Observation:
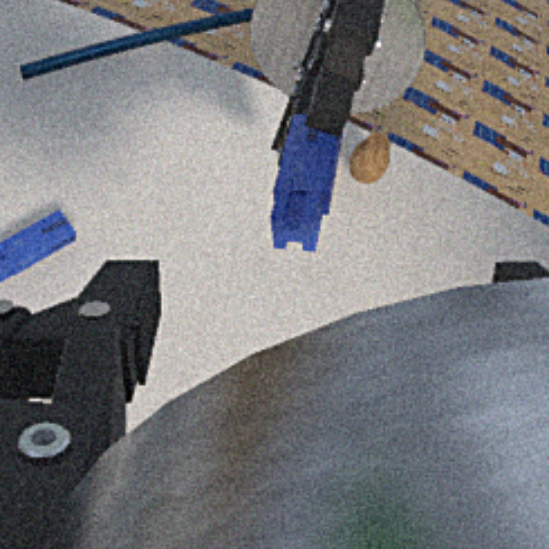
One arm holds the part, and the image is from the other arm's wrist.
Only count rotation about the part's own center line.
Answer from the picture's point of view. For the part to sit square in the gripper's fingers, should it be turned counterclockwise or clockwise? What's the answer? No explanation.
clockwise
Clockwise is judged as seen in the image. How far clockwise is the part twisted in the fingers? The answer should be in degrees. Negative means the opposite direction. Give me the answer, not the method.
-21
